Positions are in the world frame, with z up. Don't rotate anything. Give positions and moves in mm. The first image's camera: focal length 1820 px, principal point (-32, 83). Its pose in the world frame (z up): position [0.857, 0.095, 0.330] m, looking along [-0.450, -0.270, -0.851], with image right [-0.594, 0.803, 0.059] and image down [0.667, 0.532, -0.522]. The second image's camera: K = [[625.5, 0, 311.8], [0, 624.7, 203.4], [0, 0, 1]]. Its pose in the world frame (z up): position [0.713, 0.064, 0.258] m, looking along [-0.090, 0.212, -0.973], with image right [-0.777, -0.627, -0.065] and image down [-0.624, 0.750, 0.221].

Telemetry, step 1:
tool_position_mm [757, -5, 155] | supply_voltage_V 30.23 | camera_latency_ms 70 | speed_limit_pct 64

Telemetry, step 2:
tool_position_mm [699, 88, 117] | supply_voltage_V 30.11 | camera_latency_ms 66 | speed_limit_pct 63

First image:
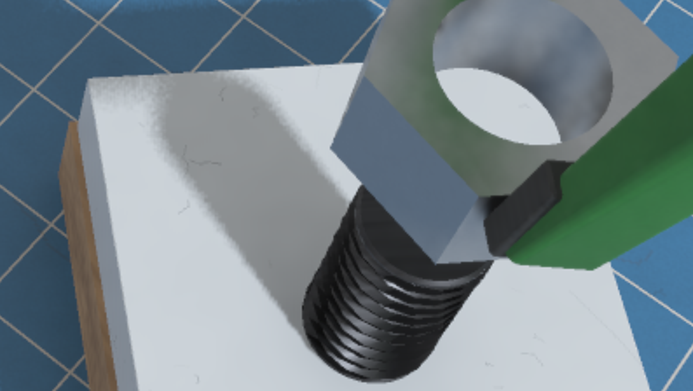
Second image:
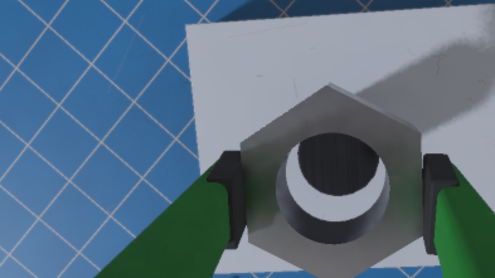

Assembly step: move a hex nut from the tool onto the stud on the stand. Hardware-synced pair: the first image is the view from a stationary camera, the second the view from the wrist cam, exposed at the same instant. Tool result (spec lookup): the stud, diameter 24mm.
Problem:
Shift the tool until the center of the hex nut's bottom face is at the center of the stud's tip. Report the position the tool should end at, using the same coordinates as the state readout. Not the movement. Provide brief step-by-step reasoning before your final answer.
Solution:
Now at [699, 88, 117]
Move by [0, 0, -25]
x: 699 + 0 = 699
y: 88 + 0 = 88
z: 117 - 25 = 92
Answer: [699, 88, 92]
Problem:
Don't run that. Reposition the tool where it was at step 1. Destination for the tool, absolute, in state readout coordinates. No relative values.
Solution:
[757, -5, 155]
